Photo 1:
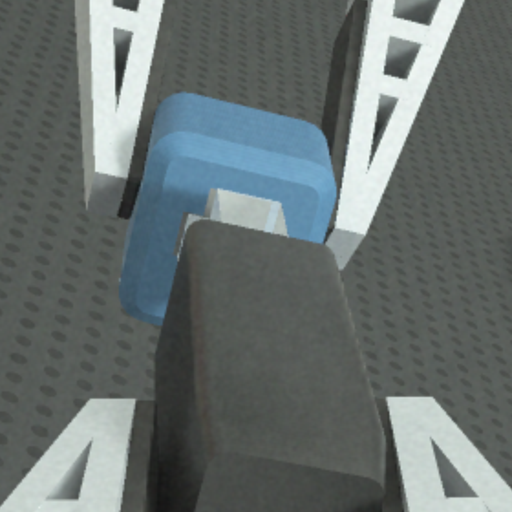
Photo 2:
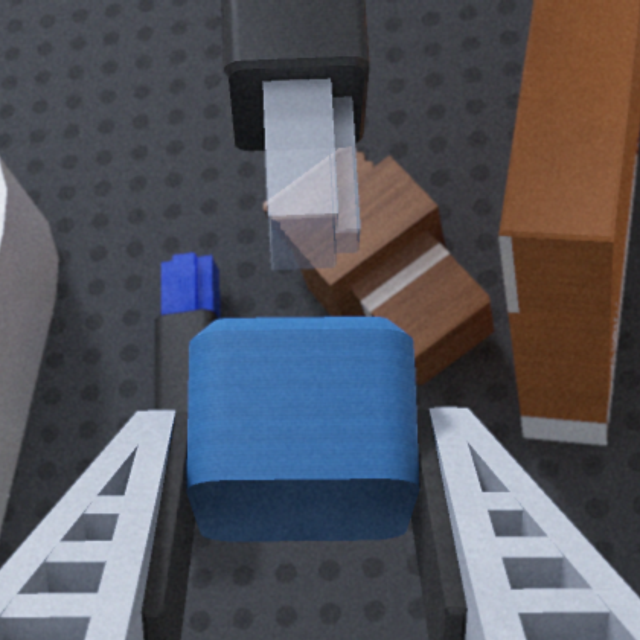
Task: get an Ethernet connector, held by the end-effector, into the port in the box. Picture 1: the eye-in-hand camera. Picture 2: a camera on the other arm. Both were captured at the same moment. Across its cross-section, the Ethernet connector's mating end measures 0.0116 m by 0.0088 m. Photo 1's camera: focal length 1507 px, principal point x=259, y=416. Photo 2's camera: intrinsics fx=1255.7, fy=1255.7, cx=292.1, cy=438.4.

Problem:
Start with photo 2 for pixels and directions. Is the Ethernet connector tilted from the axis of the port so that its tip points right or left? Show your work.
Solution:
Tip at x=303, y=244
20 mm back along its center line: x=294, y=68
If it were straight, that would be at x=301, y=69
The difference has a component of 6.6 px left
At about 9.73 px/mm, that's 6.6 / 9.73 = 0.7 mm
Its rear end leans asin(0.7 / 20) = 2° that way, so its tip points right
Final answer: Right

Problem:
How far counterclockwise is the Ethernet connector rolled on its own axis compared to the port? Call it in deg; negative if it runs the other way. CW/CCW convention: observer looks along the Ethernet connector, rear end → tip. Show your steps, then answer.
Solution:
Across its tip, its midline runs from x=258, y=246 to x=348, y=242
Matched to the port, that would run from x=258, y=246 to x=348, y=242
So it's rolled about 0°
Final answer: 0

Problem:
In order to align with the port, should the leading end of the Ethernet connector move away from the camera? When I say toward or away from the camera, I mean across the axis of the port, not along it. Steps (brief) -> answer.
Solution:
Photo 2: tip at x=303, y=244, port at x=301, y=353
Photo 1: tip at x=235, y=246, port at x=228, y=244
Let g be the gap along the axis, d the offset away from photo 2's camera, and s the offset to the right in photo 2
s ≈ 0.3 mm
In photo 2 it looks 10.6 mm out along the axis: 0.93 g - 0.37 d = 10.6
In photo 1 it looks 0.2 mm out along the axis: 0.38 g + 0.89 d - 0.25 s = 0.2
Solving: g = 9.8 mm, d = -3.9 mm
Final answer: Yes
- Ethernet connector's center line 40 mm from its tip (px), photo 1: x=260, y=440
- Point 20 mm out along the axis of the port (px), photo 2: x=299, y=173
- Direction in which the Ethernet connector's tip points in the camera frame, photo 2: [0.04, 0.95, -0.30]
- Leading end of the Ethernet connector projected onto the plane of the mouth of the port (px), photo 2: x=304, y=337
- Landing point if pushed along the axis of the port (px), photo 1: x=233, y=211

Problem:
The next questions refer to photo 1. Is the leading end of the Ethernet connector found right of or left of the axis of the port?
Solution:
Right
